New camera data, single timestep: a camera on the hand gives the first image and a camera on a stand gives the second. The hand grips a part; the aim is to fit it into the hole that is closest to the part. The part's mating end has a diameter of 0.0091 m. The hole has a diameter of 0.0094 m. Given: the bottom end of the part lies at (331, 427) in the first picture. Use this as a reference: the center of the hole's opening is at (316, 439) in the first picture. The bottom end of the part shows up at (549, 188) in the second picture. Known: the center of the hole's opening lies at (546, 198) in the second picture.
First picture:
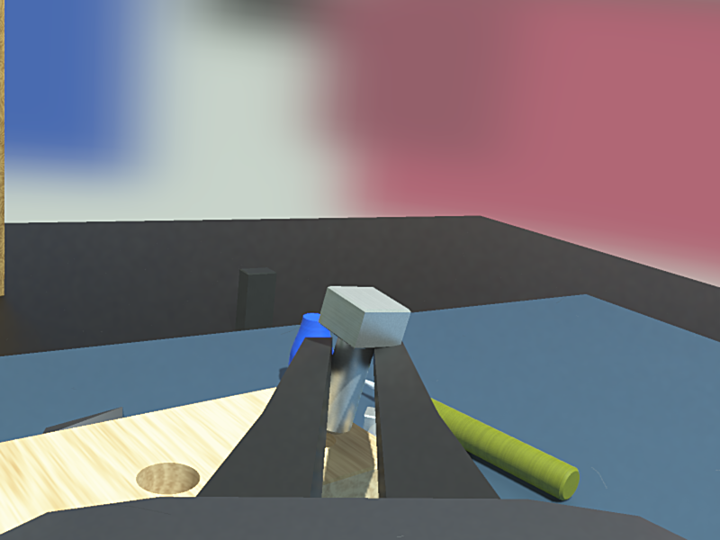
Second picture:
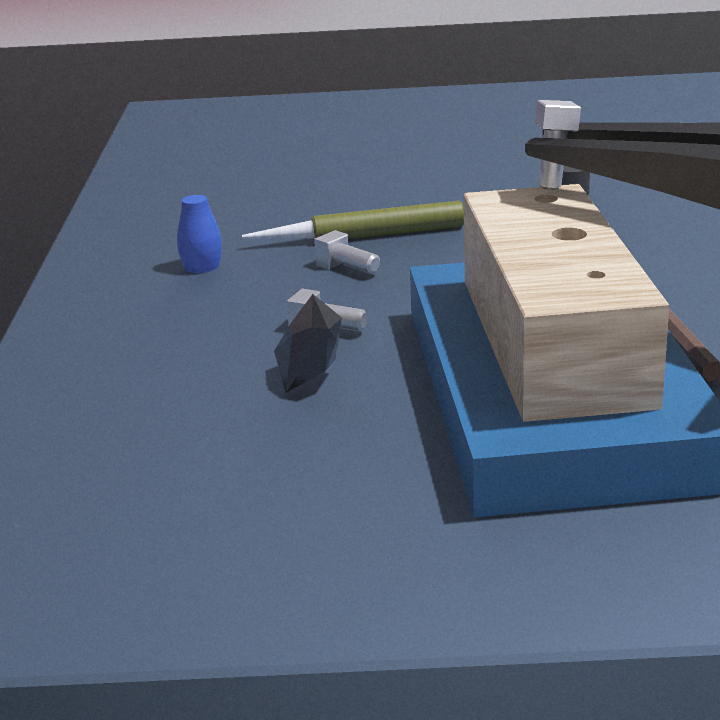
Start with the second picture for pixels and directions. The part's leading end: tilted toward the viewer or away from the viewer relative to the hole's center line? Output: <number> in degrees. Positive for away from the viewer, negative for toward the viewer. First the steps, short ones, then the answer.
If it were straight, the part would be seen about 70° from end-on
It's seen about 78° from end-on
Its upper end leans 78 - 70 = 8° away from the viewer, so its leading end points toward the viewer
Answer: -8
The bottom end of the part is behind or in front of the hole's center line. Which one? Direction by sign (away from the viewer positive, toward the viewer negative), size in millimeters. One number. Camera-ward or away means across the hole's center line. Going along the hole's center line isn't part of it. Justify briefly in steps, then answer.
The second picture: leading end at (549, 188), hole at (546, 198)
The first picture: leading end at (331, 427), hole at (316, 439)
Let g be the gap along the axis, d the offset away from the second picture's camera, and s the offset to the right in the second picture
s ≈ 1.2 mm
In the second picture it looks 4.2 mm out along the axis: 0.94 g + 0.35 d = 4.2
In the first picture it looks 3.2 mm across the axis (right is positive): 0.9 d + 0.44 s = 3.2
Solving: g = 3.4 mm, d = 3.0 mm
Answer: 3.0
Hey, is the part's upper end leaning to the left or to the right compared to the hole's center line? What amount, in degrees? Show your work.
Leading end at (549, 188)
30 mm back along its center line: (557, 112)
If it were straight, that would be at (550, 115)
The difference has a component of 6.9 px to the right
At about 2.59 px/mm, that's 6.9 / 2.59 = 2.7 mm
Its upper end leans asin(2.7 / 30) = 5° that way, so its leading end points to the left
Answer: 5 degrees right
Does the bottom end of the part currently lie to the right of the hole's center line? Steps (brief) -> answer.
Leading end at (549, 188), hole at (546, 198)
Gap along the axis ≈ 3.4 mm
Pushed straight in, it lands at (549, 196)
Its miss has a component of 3.1 px to the right
Scale that way ≈ 2.53 px/mm
Offset = 3.1 / 2.53 = 1.2 mm
Answer: yes
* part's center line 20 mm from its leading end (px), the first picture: (353, 352)
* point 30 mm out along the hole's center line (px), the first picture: (329, 320)
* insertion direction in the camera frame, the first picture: [-0.11, 0.96, 0.24]
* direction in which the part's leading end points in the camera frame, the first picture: [-0.27, 0.93, 0.25]
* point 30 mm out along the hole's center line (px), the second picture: (547, 125)
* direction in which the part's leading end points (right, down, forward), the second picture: [-0.06, 0.94, 0.34]
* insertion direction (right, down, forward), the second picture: [0.05, 0.89, 0.46]
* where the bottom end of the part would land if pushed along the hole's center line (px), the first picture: (329, 440)
